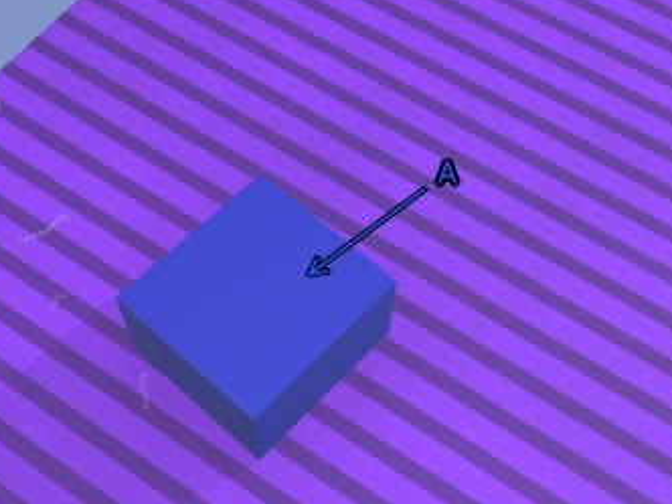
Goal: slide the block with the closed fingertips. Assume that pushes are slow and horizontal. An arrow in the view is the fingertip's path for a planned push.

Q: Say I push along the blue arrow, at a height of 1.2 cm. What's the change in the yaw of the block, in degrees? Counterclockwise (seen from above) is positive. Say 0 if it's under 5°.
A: 0
